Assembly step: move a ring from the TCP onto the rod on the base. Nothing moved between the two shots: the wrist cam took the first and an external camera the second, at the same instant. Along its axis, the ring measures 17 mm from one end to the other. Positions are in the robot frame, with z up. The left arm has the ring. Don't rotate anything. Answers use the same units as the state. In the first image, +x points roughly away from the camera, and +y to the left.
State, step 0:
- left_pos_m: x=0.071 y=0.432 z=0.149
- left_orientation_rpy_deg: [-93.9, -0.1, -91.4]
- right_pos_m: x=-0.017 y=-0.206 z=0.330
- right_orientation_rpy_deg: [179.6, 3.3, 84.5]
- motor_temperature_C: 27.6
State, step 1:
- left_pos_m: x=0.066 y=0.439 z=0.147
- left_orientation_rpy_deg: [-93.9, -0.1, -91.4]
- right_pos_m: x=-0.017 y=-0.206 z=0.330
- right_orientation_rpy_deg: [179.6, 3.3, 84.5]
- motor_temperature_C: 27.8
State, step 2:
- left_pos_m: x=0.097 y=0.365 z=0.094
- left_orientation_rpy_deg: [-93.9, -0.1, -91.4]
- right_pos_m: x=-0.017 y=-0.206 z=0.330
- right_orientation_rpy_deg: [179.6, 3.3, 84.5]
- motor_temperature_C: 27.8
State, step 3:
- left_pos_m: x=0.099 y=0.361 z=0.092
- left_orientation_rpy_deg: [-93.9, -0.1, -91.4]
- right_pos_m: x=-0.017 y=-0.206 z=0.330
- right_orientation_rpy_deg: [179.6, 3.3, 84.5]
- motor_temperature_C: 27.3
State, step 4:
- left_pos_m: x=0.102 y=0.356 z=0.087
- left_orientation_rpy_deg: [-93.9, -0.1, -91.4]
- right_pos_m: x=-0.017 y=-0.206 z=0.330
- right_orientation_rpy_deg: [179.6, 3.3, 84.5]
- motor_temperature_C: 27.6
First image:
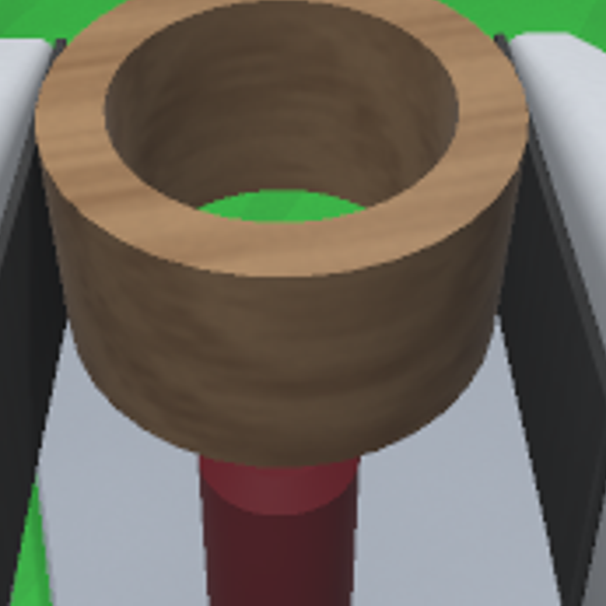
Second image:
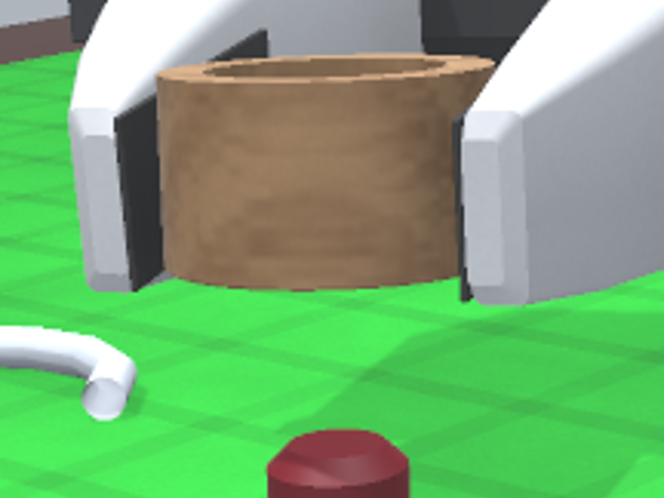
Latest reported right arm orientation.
[179.6, 3.3, 84.5]
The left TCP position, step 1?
x=0.066 y=0.439 z=0.147
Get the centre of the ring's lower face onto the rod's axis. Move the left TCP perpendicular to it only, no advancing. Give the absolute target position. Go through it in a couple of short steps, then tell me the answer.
Now at x=0.102 y=0.356 z=0.087
Move by x=0.001 y=0.000 z=0.000
x: 0.102 + 0.001 = 0.103
y: 0.356 + 0.000 = 0.356
z: 0.087 + 0.000 = 0.087
Answer: x=0.103 y=0.356 z=0.087
